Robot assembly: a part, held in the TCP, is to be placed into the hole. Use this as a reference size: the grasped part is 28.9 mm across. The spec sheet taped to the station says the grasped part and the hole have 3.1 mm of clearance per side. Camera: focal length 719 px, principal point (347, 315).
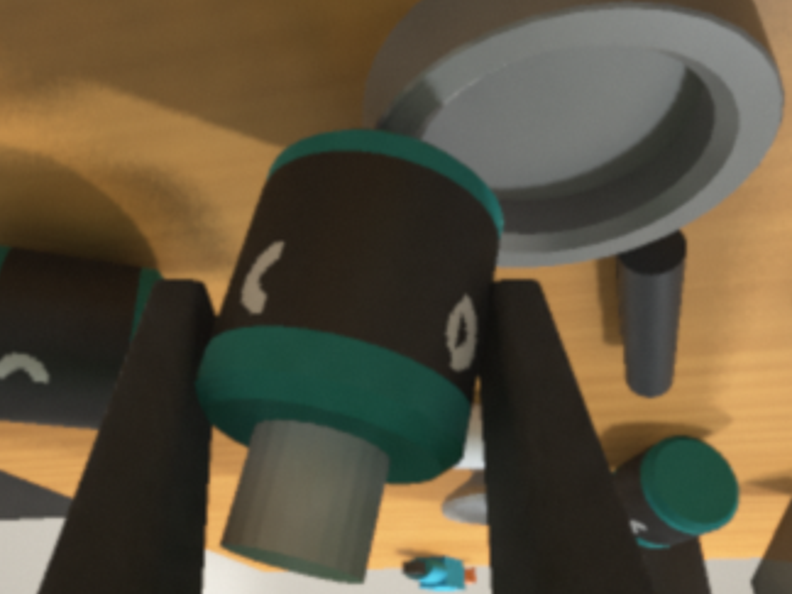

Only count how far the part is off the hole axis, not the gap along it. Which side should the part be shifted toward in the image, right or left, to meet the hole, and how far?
Right, 21.3 mm
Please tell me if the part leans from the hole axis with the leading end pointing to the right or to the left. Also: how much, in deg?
right, 13°
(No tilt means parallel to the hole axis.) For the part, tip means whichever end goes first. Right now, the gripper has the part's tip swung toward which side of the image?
Right
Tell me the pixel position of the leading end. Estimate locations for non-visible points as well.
(385, 199)
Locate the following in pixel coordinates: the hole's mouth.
(561, 169)
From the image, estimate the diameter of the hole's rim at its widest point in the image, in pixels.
308 px
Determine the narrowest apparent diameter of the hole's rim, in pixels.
176 px
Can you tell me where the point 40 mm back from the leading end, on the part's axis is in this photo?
(301, 526)
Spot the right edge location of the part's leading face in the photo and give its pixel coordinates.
(487, 205)
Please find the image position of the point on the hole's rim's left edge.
(418, 187)
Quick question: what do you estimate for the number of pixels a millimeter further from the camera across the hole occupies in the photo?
5.1
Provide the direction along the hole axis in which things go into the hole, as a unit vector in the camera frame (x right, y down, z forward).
[0.00, -0.89, 0.45]
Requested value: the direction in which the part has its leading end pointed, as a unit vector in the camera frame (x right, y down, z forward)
[0.23, -0.87, 0.43]
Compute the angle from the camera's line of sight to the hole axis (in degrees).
54°
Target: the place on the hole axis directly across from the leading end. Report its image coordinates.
(564, 189)
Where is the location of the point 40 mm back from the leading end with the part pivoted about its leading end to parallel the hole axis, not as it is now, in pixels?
(395, 536)
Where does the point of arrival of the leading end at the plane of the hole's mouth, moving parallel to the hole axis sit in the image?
(385, 179)
